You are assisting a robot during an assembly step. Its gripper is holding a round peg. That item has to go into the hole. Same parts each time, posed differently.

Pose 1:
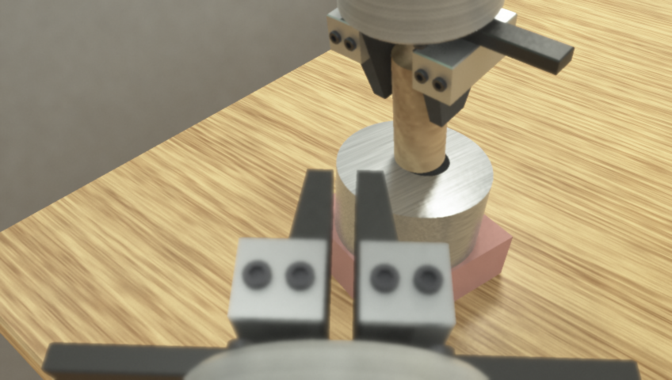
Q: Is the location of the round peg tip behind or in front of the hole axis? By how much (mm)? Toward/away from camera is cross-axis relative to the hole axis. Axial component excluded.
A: 0.8 mm behind
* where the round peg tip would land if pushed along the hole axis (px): (418, 158)
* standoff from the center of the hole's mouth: 2.4 mm

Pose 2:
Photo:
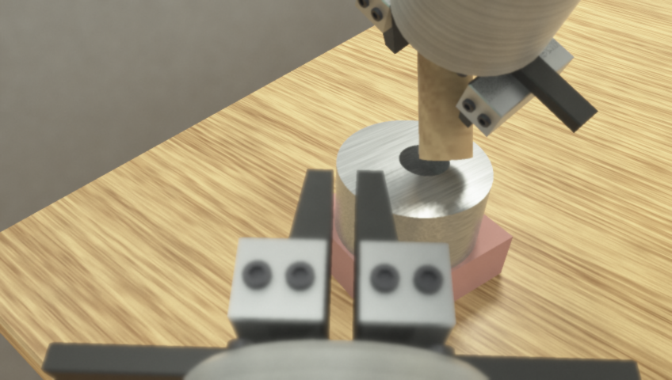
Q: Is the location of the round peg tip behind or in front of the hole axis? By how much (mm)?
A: 7.7 mm in front
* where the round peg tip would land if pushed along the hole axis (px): (442, 172)
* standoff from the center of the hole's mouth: 9.3 mm

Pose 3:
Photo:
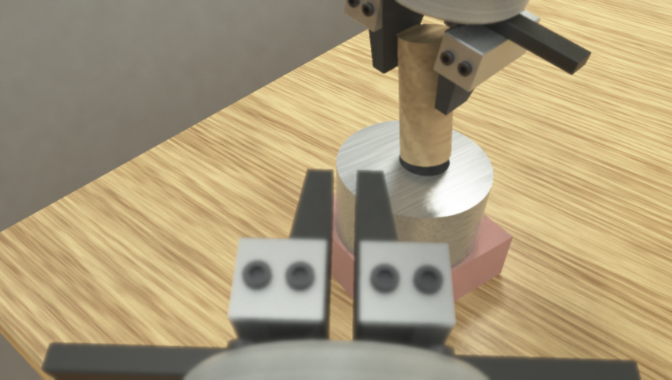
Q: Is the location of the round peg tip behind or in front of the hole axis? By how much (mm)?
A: 0.0 mm
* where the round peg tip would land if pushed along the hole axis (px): (424, 160)
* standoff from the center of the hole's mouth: 4.3 mm

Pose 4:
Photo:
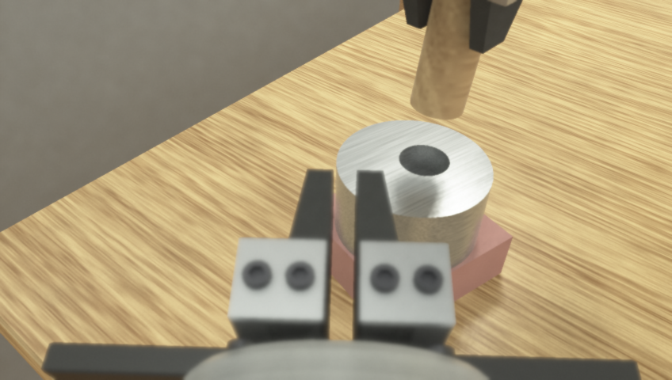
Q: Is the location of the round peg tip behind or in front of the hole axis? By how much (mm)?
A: 1.5 mm behind
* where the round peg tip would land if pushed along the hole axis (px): (427, 158)
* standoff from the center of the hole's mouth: 30.7 mm

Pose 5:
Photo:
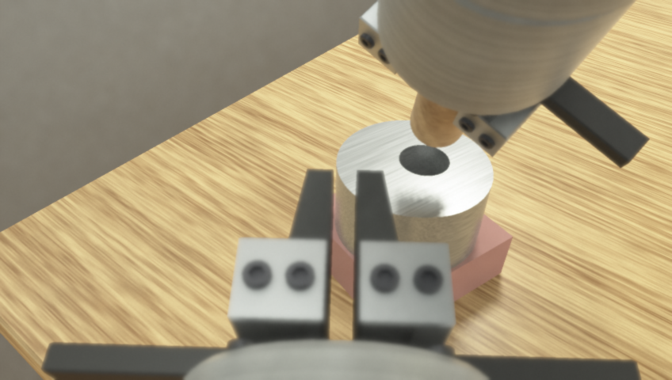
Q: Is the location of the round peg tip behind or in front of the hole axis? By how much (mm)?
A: 6.5 mm in front
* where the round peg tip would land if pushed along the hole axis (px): (429, 169)
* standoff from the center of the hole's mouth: 27.2 mm

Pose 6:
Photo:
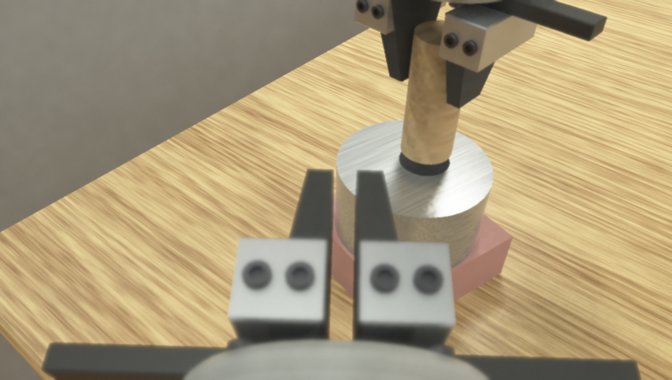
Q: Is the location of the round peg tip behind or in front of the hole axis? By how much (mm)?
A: 0.0 mm
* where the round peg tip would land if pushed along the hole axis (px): (424, 160)
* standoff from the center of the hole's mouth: 7.0 mm

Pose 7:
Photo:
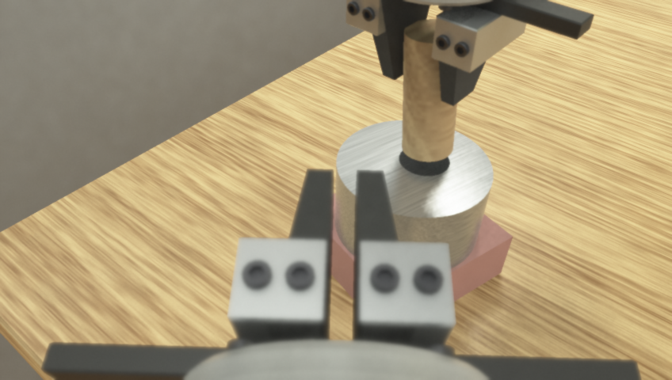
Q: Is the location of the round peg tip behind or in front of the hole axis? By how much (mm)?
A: 3.1 mm behind
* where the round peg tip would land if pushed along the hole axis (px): (425, 156)
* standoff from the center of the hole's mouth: 5.9 mm
